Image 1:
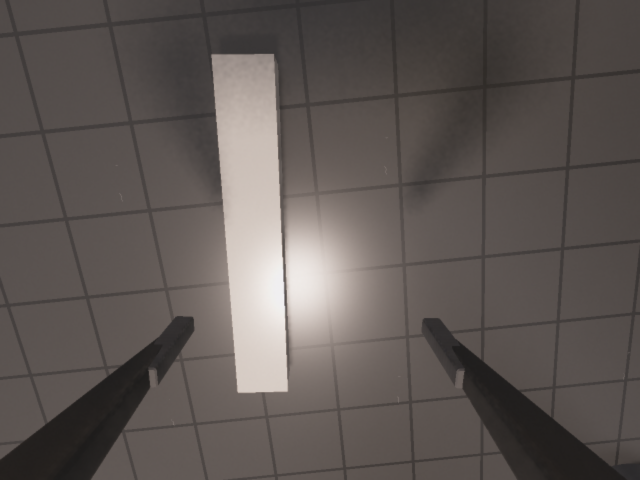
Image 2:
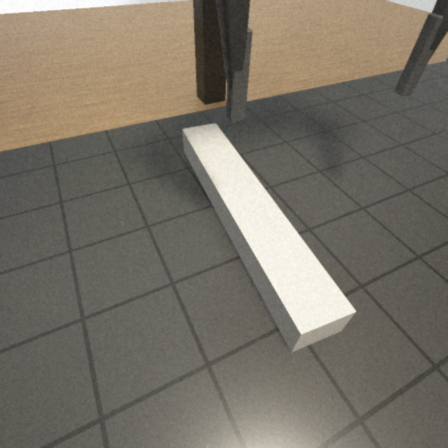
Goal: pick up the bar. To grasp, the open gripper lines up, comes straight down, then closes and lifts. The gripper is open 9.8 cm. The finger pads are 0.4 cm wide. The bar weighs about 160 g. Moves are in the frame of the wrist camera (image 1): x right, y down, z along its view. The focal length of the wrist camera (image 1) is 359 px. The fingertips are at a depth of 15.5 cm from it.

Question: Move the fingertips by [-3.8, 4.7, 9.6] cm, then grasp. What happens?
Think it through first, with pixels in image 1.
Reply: Open fingertips: [188, 359] and [329, 360]
Their height above the table: 1.3 cm
Way in: clear.
The fingers overlap it by 1.2 cm from their tips.
Width at the pads: 3.2 cm
Once gripped, the pads press on it head-on.
Weight: about 160 g
Center of mass: [256, 237], 8.8 cm horizontally from the middle of where it's gripped
The pads can hold that.
Answer: It's held firmly, and lifts cleanly.

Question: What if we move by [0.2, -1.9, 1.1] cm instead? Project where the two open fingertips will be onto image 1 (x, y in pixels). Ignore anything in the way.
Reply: [208, 277] and [419, 279]

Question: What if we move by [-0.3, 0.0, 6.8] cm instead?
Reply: [228, 298] and [386, 299]

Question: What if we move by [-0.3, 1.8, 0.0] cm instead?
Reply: [187, 366] and [414, 367]

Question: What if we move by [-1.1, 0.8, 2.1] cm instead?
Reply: [187, 329] and [388, 331]
